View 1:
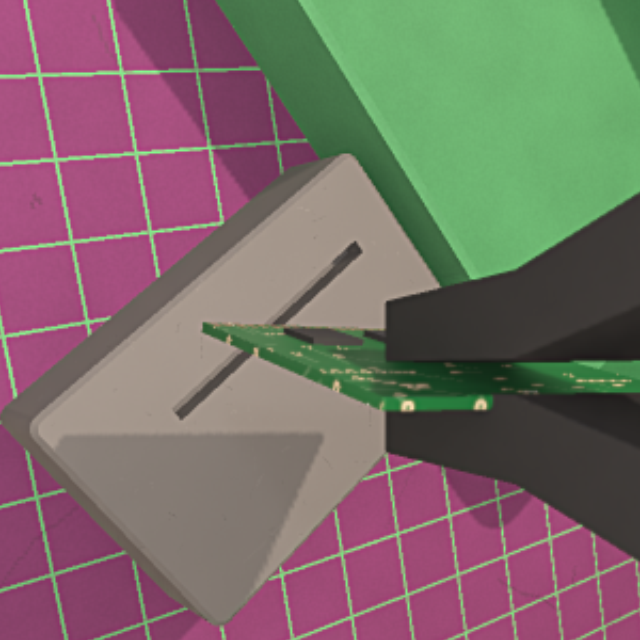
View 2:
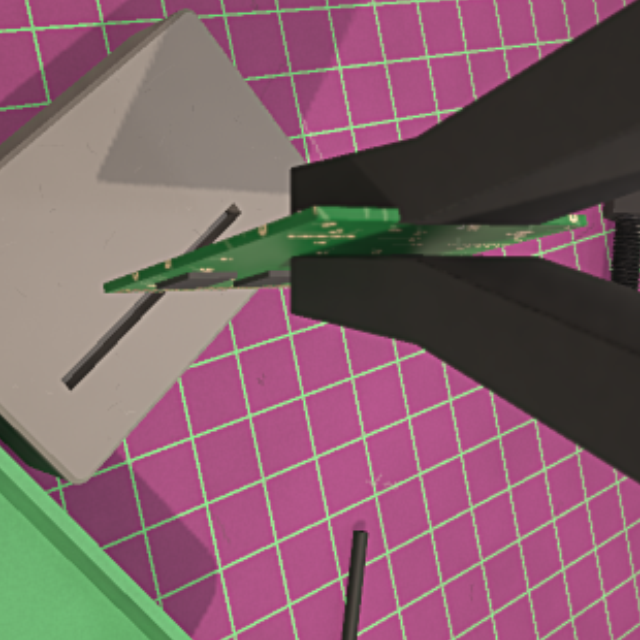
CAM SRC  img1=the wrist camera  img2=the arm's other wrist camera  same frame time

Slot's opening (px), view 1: [272, 326]
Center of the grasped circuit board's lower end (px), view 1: [341, 331]
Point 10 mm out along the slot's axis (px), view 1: [296, 326]
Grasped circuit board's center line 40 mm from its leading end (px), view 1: [476, 376]
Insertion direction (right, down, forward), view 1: [-0.59, -0.06, 0.81]
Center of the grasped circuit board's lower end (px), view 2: [235, 284]
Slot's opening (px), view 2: [157, 291]
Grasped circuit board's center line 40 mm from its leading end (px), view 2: [384, 241]
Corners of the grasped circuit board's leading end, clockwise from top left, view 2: [105, 283], [343, 277], [344, 285], [106, 293]
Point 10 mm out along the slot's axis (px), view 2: [181, 290]
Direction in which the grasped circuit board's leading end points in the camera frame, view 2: [-0.62, 0.19, 0.76]
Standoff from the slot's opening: 28.6 mm
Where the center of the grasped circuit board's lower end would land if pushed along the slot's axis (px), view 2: [161, 287]
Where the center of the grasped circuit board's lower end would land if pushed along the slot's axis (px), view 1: [267, 328]
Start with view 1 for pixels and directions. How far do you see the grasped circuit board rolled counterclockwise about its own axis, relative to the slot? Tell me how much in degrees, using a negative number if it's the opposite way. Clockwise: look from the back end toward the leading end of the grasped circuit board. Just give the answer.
-42
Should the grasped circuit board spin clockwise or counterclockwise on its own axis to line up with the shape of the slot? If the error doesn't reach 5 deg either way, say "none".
Counterclockwise
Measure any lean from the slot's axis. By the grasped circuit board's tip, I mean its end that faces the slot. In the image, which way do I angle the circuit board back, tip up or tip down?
Tip down
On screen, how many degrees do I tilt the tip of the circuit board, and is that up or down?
8°, down
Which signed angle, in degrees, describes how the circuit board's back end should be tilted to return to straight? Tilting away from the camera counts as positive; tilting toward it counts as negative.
+2°
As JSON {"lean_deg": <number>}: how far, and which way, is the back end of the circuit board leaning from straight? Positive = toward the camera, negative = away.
{"lean_deg": 2}
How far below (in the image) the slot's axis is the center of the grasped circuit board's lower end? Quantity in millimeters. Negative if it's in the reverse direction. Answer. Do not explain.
0.6
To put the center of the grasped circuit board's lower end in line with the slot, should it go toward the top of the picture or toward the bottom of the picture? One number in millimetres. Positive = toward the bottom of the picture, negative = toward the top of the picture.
-0.6
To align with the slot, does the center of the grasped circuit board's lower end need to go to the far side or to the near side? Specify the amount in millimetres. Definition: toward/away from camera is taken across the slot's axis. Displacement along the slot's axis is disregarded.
Far side, 1.0 mm
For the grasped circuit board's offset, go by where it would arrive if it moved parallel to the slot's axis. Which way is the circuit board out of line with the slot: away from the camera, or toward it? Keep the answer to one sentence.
It is out of line toward the camera.
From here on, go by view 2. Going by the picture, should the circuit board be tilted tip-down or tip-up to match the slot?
tip-up
